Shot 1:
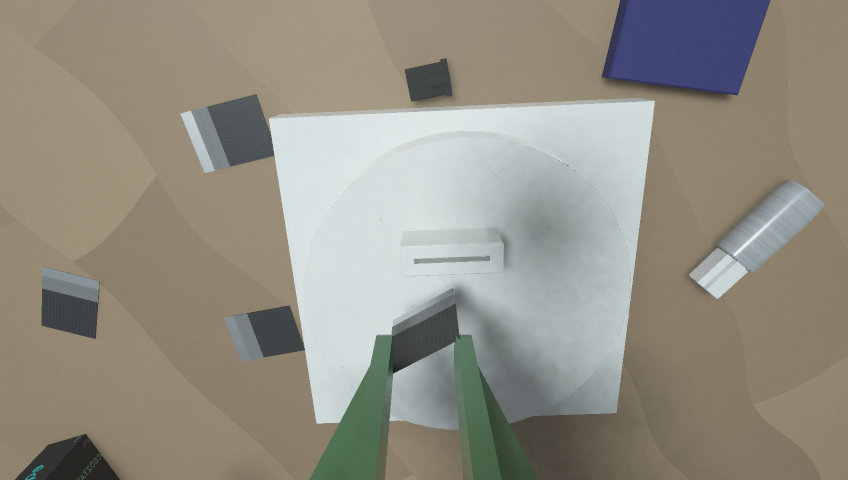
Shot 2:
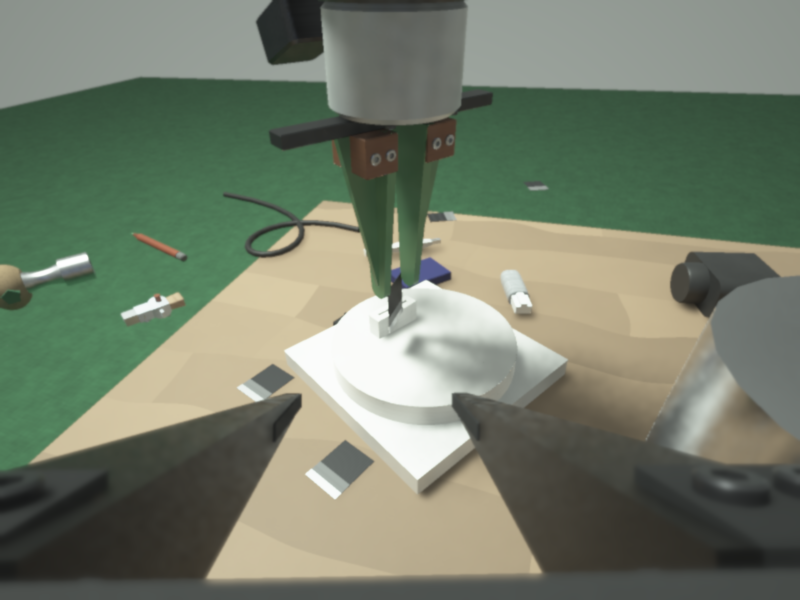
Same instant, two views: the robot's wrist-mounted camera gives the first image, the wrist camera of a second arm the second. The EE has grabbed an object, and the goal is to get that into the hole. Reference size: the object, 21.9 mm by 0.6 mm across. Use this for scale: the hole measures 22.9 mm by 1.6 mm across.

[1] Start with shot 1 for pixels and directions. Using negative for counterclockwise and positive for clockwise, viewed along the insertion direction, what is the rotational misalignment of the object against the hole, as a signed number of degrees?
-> -29°
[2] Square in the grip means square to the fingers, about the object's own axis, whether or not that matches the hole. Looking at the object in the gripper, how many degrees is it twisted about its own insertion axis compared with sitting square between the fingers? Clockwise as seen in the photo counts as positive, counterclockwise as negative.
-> -31°
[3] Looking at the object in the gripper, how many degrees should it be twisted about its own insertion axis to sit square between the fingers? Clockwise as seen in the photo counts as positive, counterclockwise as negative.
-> 31°
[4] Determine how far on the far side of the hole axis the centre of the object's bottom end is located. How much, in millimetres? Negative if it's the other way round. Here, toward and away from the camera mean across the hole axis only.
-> 13.9
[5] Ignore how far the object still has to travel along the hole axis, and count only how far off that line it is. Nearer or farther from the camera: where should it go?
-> nearer
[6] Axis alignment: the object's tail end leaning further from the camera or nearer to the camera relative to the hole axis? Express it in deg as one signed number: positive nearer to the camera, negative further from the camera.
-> 0
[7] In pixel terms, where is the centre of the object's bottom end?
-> (423, 304)
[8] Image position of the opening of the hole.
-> (452, 260)
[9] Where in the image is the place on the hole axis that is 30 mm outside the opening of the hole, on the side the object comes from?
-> (458, 309)
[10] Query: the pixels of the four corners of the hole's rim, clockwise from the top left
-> (414, 259), (489, 256), (489, 261), (414, 264)
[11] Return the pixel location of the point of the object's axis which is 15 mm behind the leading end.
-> (422, 330)
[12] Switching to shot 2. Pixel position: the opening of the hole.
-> (392, 307)
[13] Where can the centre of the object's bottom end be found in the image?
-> (396, 321)
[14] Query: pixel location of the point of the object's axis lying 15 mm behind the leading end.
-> (395, 300)
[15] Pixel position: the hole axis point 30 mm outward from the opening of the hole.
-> (391, 265)
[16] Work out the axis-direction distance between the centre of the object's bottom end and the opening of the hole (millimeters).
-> 1.5
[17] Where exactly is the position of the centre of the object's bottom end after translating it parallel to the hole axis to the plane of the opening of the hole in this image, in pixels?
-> (396, 323)
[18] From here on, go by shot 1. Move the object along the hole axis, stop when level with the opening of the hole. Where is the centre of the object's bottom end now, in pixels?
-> (423, 302)
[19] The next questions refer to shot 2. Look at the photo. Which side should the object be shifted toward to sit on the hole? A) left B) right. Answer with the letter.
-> A
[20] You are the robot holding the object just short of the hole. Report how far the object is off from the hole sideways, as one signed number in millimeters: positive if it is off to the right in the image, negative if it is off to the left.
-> +1.6 mm
